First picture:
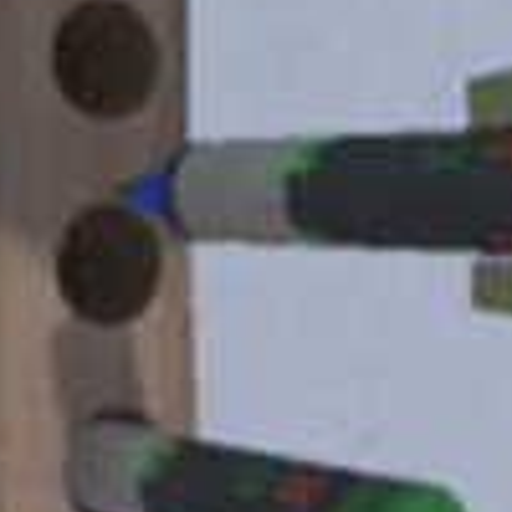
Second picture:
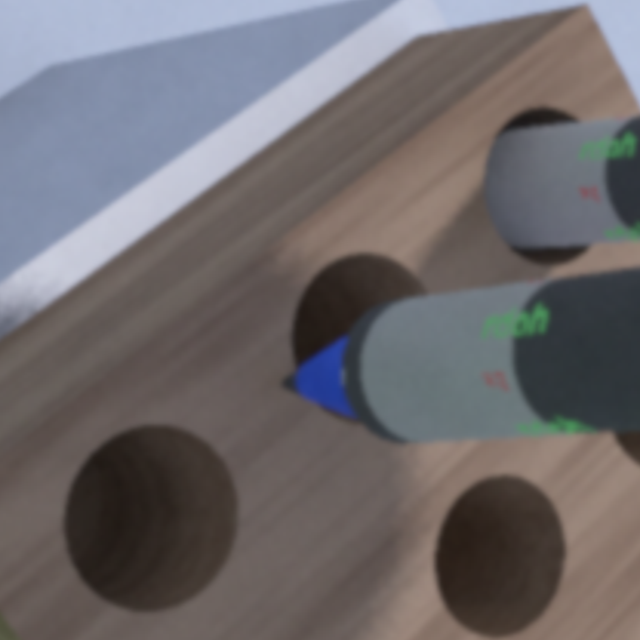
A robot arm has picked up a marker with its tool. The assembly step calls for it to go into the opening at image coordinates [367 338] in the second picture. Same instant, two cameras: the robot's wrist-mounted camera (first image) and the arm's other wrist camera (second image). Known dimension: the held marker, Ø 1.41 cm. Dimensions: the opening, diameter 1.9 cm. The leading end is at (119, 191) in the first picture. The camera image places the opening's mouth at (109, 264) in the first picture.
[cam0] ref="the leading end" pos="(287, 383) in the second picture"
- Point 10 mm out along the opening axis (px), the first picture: (142, 265)
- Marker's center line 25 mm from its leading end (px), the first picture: (216, 191)
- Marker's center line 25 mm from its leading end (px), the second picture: (423, 370)
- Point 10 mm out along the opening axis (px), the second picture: (420, 338)
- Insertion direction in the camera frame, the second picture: [-0.72, 0.00, 0.69]
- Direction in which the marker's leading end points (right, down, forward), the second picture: [-0.71, 0.06, 0.70]
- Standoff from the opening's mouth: 0 mm
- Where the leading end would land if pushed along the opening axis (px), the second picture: (286, 383)
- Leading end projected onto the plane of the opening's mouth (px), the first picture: (119, 191)
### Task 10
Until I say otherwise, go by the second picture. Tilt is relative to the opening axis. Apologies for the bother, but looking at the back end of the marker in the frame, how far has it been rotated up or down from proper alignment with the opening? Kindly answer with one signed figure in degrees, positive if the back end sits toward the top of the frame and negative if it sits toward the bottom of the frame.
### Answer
+3.5°
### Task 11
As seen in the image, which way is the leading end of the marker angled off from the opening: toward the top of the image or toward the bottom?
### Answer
bottom
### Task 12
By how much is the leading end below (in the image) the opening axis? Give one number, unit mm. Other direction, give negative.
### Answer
5
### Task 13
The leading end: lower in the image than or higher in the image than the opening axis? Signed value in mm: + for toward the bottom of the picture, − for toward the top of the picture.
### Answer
5
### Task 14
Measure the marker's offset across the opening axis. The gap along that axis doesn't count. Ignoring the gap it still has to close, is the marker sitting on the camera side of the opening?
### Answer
Yes
